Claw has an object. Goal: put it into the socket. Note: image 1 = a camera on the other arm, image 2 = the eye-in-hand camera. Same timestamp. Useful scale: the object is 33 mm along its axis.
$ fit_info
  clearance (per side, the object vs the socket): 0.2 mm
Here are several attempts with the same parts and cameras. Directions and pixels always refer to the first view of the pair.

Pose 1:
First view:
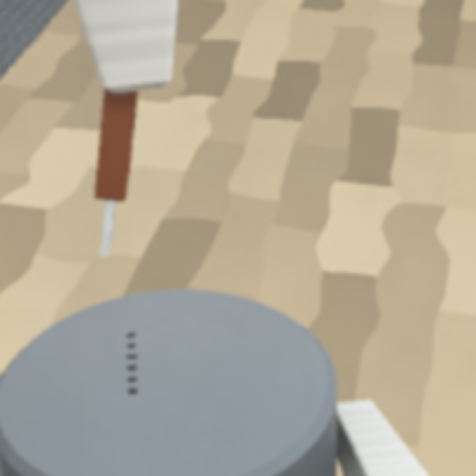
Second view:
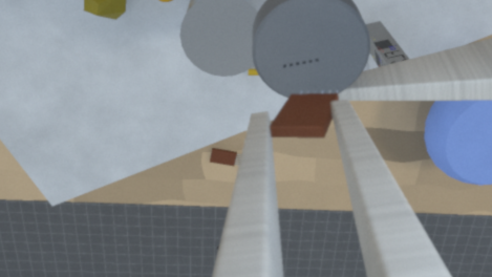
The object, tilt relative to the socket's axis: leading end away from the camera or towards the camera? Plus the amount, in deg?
Towards, 16°
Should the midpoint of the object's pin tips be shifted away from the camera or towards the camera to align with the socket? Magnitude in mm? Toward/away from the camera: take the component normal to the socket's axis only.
Away, 4 mm
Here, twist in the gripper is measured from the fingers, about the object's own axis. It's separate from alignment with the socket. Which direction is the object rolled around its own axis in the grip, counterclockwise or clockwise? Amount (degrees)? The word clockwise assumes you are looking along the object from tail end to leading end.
Clockwise, 2°
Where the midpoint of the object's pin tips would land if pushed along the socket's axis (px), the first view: (127, 382)
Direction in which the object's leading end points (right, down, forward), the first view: [-0.10, 0.92, 0.37]

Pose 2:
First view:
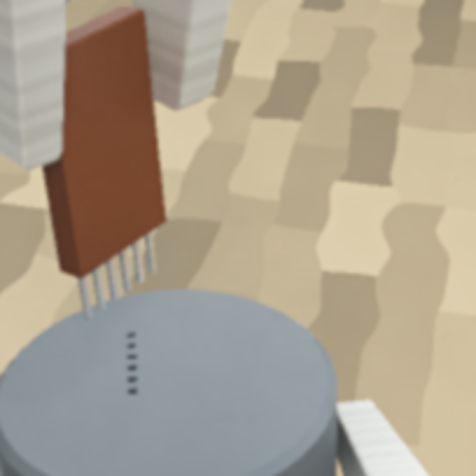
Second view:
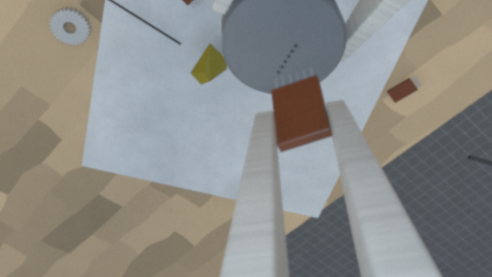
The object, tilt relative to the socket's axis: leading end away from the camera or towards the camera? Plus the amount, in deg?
Towards, 2°
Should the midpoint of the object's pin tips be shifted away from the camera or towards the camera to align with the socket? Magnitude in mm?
Away, 2 mm
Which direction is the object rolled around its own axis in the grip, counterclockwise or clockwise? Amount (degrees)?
Counterclockwise, 12°
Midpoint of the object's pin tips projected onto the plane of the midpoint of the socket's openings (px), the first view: (132, 368)
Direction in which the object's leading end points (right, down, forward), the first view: [0.12, 0.81, 0.58]

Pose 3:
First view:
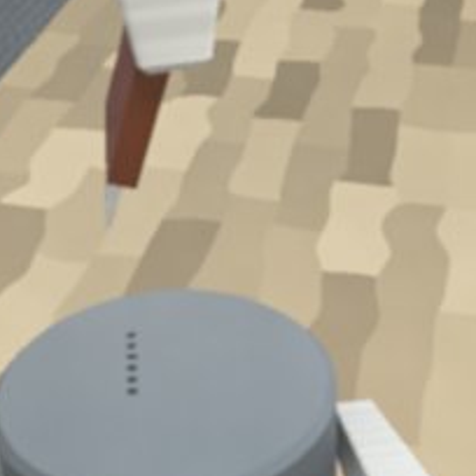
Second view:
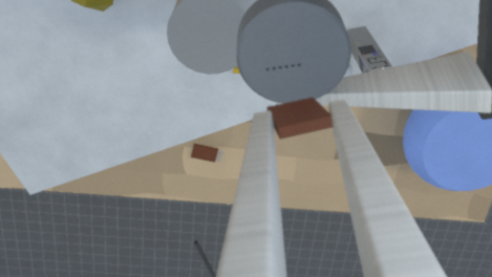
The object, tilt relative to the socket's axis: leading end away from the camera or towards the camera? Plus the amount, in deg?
Away, 11°
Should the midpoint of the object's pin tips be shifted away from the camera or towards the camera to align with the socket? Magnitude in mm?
0 mm
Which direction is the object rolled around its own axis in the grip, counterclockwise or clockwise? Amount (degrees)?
Counterclockwise, 2°
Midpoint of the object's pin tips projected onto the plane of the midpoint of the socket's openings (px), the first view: (132, 361)
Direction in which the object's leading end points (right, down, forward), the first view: [-0.22, 0.67, 0.71]

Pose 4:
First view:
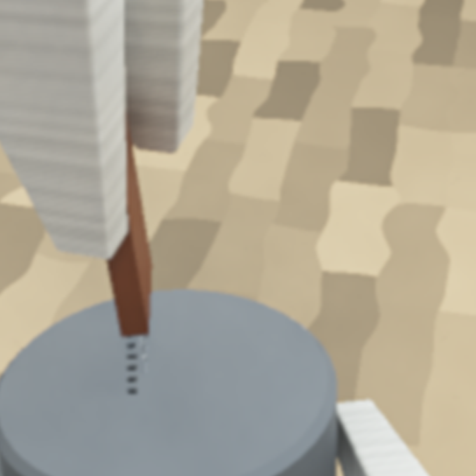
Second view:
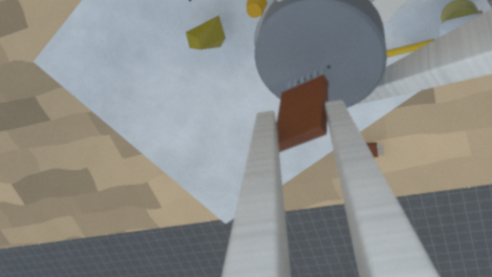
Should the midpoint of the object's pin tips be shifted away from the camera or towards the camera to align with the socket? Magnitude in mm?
Towards, 1 mm
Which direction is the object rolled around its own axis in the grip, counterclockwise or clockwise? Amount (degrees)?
Counterclockwise, 23°
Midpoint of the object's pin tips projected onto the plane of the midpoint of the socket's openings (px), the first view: (146, 353)
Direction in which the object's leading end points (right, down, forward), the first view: [0.16, 0.78, 0.61]
